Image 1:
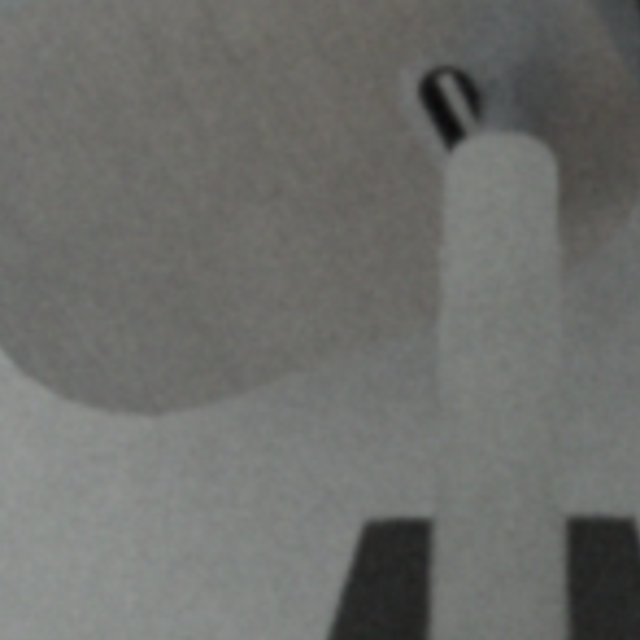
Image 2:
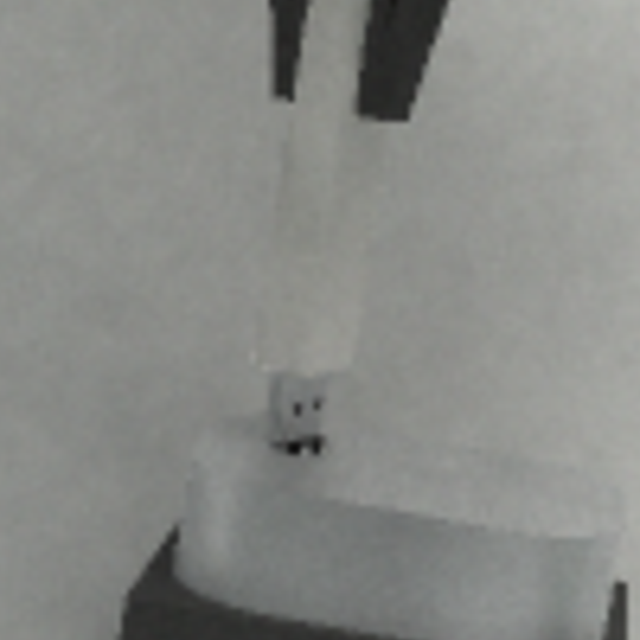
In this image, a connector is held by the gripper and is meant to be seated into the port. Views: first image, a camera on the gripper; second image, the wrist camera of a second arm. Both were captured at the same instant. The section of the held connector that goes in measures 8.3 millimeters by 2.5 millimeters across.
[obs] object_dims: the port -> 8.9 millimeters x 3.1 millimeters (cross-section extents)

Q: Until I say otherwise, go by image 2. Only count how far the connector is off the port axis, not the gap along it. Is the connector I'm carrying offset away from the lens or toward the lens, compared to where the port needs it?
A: It's offset away from the lens.
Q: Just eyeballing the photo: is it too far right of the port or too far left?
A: It's too far left.
